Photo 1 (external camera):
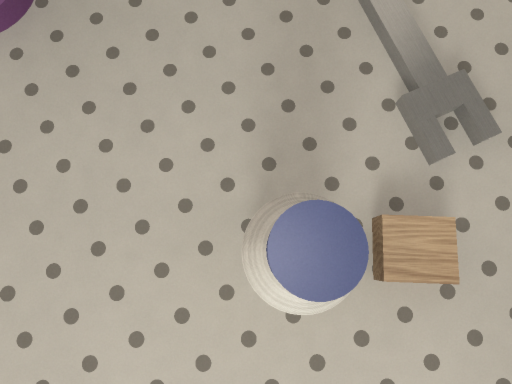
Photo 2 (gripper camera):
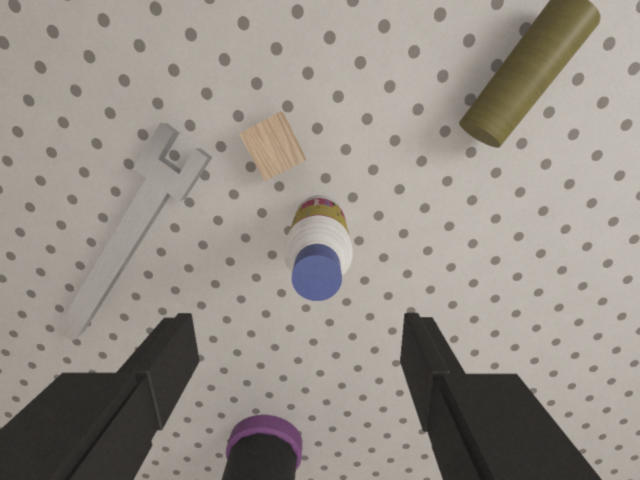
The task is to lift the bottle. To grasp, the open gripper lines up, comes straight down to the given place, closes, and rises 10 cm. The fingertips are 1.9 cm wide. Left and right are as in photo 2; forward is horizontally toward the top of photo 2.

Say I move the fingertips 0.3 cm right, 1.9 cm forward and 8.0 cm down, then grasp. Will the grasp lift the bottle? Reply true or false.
false
